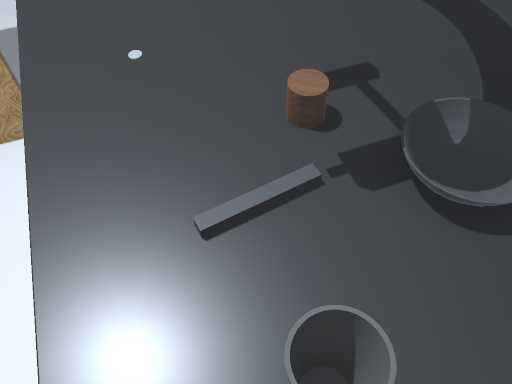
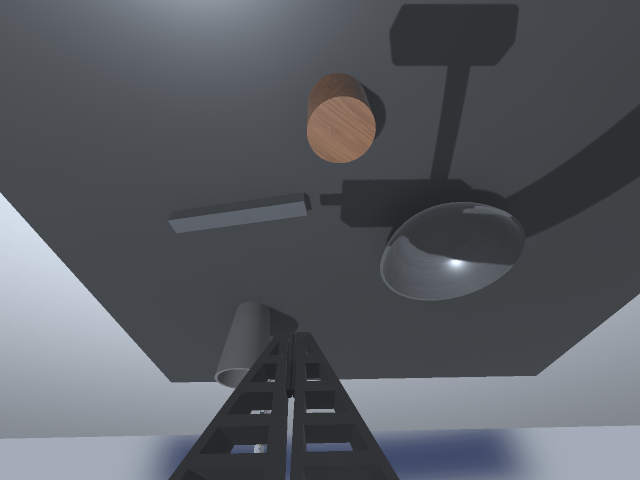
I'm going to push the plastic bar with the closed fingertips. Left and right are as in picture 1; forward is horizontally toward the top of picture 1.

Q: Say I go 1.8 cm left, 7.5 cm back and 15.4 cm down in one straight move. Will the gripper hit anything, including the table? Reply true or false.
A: false
